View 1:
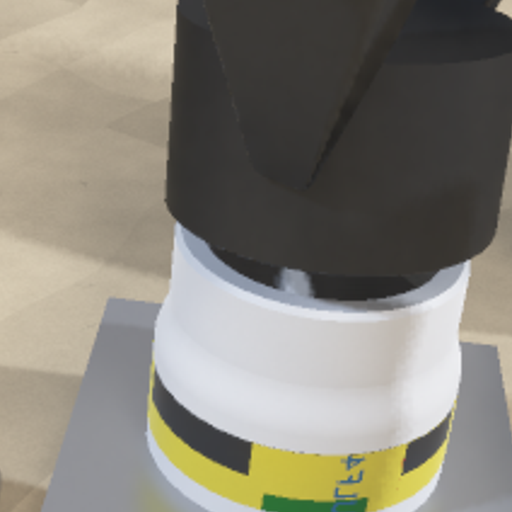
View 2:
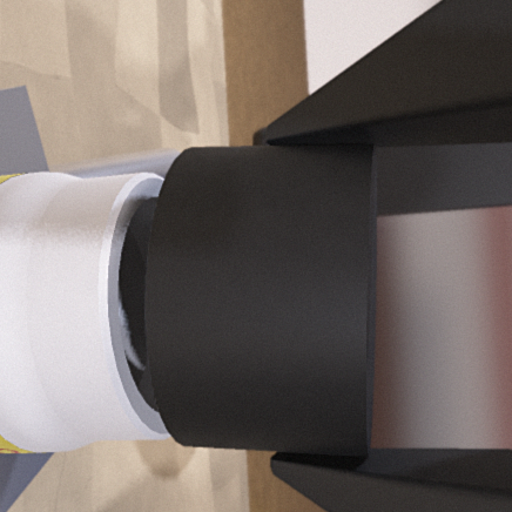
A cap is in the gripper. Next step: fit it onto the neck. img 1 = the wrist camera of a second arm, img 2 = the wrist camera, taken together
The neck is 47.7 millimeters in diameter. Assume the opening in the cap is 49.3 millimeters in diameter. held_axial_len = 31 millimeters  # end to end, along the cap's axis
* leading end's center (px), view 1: (329, 208)
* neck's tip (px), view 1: (322, 237)
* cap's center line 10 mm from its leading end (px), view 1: (335, 148)
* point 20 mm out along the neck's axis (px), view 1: (339, 122)
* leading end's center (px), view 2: (197, 296)
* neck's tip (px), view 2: (168, 305)
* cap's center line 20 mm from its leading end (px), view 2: (309, 298)
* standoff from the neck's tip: 6.0 mm
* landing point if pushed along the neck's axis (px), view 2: (166, 298)
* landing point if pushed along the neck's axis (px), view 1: (324, 241)
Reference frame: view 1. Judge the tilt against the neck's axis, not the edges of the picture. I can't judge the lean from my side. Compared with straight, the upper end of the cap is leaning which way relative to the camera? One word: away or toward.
away
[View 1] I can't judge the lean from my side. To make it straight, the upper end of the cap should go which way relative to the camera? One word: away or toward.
toward
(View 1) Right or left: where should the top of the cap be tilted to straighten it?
right
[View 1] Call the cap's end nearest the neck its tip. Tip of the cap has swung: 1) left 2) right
2
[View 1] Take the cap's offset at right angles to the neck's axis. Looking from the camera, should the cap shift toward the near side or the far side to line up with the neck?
Far side
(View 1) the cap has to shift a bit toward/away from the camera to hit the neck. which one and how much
away, 1.4 mm
